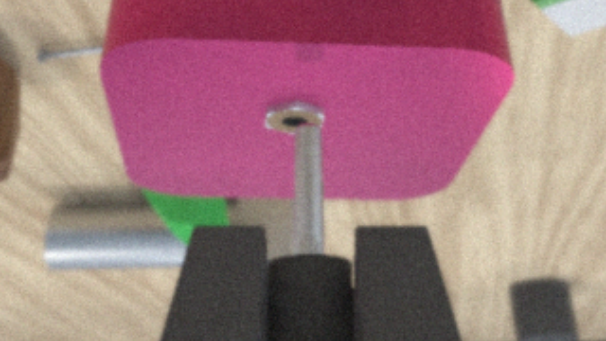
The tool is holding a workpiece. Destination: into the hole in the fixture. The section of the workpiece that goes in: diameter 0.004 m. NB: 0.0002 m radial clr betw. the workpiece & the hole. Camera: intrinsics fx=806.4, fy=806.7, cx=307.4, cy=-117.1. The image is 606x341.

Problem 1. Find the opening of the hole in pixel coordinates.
(294, 121)
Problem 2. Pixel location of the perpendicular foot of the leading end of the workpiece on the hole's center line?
(294, 163)
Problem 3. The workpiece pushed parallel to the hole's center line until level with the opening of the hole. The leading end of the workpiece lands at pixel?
(308, 81)
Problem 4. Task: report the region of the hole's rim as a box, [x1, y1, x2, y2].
[281, 115, 307, 126]
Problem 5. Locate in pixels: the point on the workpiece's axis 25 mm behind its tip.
(310, 323)
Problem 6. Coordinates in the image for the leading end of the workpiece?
(308, 126)
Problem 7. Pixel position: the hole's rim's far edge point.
(294, 126)
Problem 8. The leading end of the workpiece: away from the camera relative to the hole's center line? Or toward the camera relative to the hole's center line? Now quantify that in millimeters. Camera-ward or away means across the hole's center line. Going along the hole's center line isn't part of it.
toward, 14.6 mm
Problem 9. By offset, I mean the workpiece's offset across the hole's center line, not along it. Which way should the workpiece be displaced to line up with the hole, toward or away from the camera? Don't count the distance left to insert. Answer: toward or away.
away
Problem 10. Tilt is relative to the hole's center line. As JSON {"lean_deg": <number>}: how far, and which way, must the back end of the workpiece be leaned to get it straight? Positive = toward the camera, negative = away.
{"lean_deg": 4}
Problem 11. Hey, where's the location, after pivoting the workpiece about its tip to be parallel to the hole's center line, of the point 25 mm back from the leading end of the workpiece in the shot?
(308, 320)
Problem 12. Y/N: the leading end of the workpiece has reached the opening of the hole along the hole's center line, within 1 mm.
no
